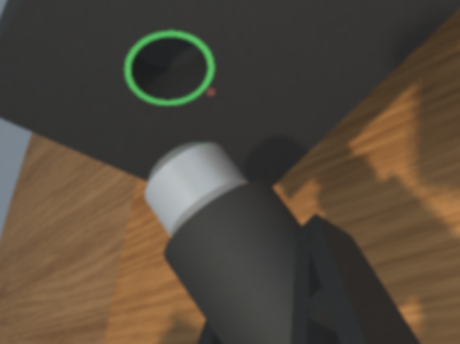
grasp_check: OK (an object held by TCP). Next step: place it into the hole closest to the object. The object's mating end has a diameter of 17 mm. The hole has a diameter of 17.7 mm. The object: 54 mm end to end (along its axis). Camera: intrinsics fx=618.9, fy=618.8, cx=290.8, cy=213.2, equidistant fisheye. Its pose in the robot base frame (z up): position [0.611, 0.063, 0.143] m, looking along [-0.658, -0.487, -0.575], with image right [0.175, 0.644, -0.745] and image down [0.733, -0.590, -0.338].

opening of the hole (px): (169, 69)
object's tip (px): (177, 164)
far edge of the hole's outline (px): (170, 100)
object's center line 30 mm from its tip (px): (270, 294)
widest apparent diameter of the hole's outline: 78 px
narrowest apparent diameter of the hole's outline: 64 px
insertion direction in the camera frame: [-0.17, -0.73, 0.66]
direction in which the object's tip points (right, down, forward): [-0.59, -0.77, 0.25]
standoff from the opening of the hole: 33 mm
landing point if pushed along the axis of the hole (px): (171, 66)
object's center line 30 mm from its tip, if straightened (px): (187, 296)

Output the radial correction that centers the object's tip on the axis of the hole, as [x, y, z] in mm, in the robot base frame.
[0.0, -0.9, 0.0]

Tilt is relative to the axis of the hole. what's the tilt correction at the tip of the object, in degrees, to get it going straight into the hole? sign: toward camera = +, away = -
-19°

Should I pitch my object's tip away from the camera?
Yes.

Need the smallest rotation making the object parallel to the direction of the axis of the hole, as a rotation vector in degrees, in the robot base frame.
[0, -33, -3]

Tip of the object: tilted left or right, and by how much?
Left by 28°

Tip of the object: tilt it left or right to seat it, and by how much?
Right by 28°
